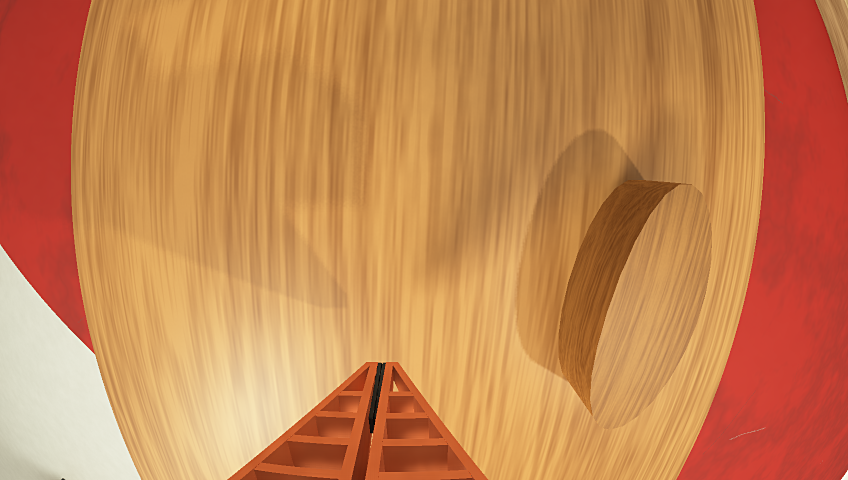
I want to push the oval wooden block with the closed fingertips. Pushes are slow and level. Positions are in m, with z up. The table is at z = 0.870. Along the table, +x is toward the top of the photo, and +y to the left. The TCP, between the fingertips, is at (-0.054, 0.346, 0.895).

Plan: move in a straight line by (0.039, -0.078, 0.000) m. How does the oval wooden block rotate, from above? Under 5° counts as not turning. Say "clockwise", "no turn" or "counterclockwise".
clockwise

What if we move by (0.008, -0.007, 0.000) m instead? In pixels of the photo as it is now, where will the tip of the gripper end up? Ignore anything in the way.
(406, 342)
